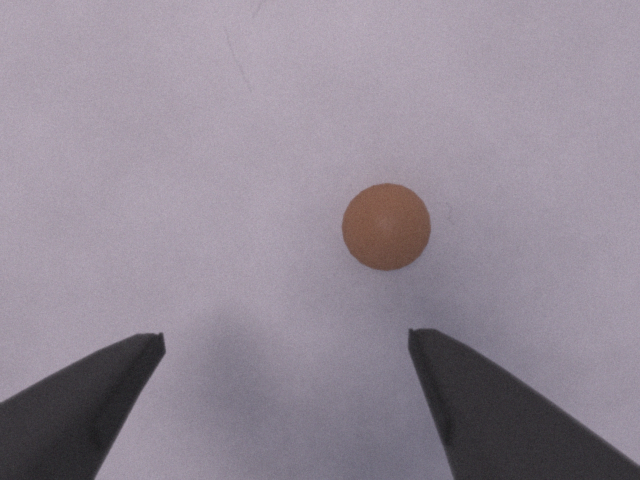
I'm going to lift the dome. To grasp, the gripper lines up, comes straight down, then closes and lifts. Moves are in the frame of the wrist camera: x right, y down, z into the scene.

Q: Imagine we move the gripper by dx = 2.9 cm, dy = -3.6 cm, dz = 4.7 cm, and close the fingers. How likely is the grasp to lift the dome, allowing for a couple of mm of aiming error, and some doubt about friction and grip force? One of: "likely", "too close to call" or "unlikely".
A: too close to call

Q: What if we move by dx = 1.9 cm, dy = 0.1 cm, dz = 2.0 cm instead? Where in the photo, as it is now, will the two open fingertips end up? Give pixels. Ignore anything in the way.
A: (252, 329) and (457, 326)

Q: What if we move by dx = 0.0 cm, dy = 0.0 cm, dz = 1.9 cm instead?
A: (188, 326) and (394, 323)

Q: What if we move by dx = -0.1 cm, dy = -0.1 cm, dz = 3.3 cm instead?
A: (198, 316) and (383, 313)

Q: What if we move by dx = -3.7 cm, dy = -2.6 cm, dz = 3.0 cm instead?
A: (83, 239) and (273, 236)
